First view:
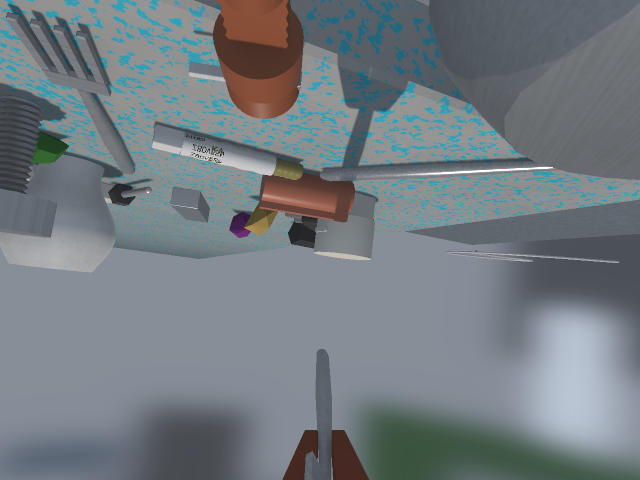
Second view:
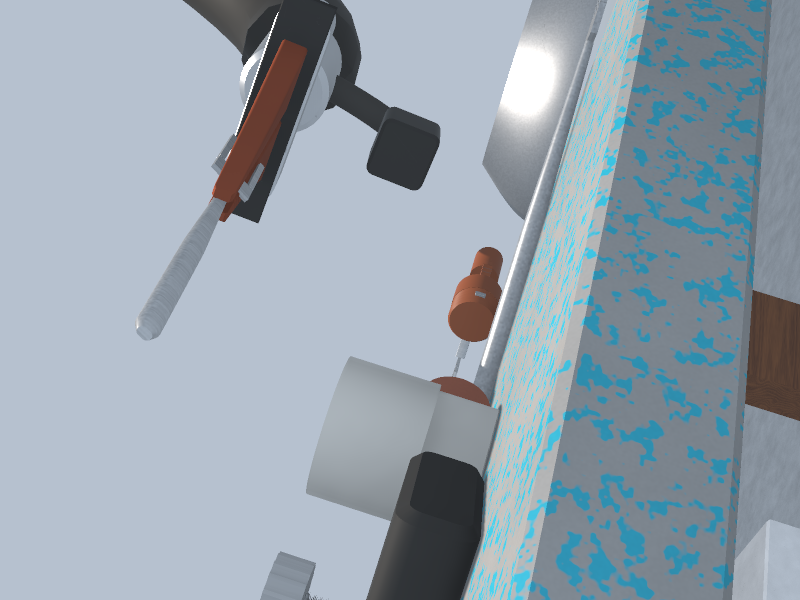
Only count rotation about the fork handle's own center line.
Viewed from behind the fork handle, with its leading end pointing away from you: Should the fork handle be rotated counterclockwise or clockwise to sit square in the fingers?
Clockwise
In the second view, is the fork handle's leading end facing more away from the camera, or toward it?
Toward
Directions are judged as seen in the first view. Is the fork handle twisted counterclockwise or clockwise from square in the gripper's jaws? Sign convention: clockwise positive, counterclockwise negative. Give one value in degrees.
-28
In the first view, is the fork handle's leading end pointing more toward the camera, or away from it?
Away
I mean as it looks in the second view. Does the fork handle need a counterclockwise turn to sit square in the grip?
Yes
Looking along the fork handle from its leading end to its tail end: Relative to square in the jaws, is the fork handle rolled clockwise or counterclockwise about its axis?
Clockwise
